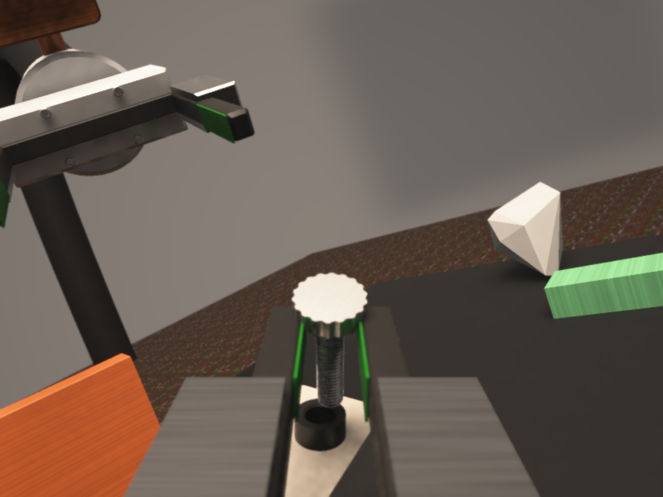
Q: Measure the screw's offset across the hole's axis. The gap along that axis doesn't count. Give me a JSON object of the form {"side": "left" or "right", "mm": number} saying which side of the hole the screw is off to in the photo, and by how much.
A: {"side": "right", "mm": 2.9}

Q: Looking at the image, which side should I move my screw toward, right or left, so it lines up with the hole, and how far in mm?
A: Left, 2.9 mm

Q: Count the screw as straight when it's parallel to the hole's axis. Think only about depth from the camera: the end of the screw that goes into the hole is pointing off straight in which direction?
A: Away from the camera

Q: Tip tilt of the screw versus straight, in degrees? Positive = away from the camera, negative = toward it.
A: +19°

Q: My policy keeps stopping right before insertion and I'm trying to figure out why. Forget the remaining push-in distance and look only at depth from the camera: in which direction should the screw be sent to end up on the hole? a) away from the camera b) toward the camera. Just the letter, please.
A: b
